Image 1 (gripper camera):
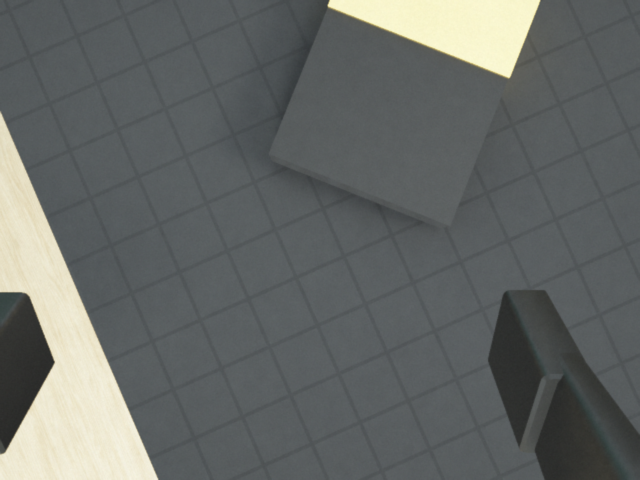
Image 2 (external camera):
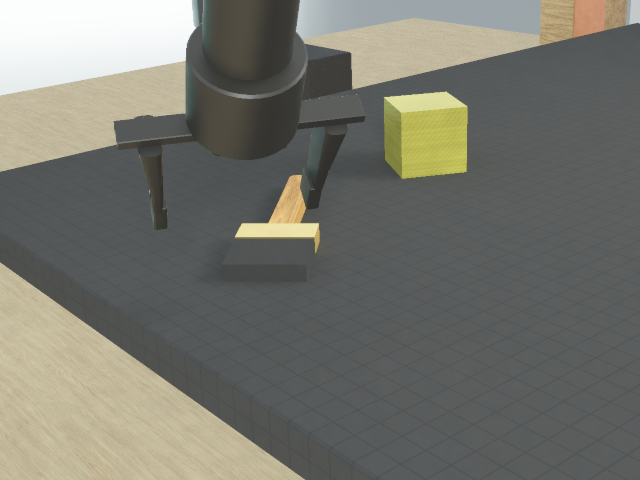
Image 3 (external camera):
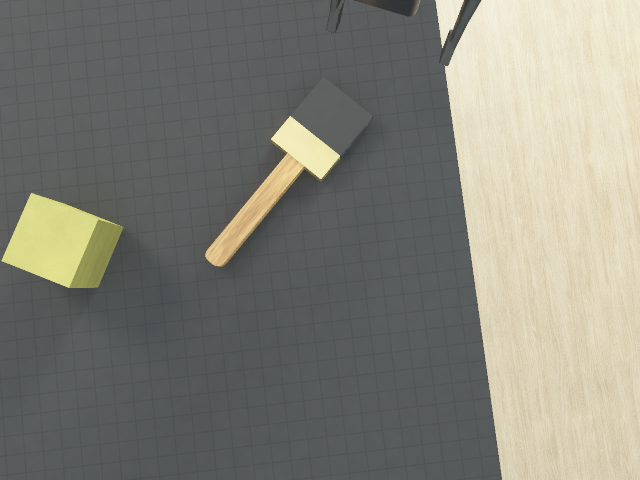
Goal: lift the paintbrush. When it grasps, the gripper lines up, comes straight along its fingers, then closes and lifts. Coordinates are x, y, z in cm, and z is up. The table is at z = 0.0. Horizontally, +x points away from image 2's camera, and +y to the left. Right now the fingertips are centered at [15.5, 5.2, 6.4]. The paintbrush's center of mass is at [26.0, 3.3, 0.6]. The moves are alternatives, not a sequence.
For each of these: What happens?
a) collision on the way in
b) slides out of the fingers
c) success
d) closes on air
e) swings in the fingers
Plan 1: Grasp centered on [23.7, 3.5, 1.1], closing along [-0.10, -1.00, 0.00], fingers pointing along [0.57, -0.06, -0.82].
c
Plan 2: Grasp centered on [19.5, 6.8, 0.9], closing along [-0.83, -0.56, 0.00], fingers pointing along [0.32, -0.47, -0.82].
b
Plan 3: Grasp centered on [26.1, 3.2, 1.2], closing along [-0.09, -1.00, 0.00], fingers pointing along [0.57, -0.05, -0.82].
c
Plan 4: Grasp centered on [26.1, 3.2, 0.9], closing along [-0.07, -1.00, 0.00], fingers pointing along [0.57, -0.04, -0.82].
c
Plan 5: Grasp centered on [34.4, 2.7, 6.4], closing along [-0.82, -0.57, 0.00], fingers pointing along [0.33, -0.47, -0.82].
d
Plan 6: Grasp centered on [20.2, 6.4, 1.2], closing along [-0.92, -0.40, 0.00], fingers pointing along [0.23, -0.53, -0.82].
b
